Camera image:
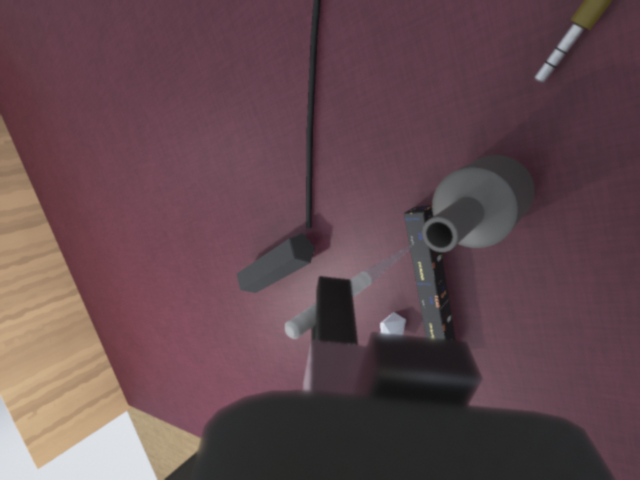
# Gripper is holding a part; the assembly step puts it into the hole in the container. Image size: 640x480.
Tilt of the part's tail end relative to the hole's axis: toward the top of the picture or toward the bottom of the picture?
up

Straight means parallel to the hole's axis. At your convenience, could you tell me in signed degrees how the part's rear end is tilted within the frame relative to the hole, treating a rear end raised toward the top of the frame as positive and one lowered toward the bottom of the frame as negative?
+2°

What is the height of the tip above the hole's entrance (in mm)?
21 mm

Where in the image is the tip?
[412, 245]

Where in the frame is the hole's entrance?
[439, 235]

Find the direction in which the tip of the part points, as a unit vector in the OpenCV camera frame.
[0.61, -0.29, 0.74]

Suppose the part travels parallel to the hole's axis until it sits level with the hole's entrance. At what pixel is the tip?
[431, 231]

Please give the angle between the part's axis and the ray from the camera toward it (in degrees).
31°
